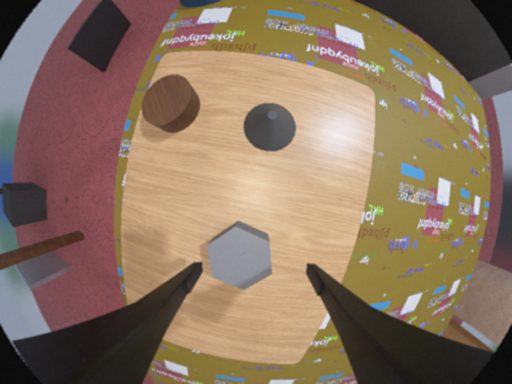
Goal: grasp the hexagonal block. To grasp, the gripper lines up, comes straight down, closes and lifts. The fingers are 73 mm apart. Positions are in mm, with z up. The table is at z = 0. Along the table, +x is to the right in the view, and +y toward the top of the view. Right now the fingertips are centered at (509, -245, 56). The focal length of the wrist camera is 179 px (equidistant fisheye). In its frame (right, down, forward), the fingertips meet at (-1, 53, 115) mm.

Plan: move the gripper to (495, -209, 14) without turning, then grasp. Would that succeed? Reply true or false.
false

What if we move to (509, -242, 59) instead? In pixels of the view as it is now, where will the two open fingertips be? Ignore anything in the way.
(201, 265) and (307, 266)

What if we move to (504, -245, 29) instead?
(206, 252) and (292, 254)
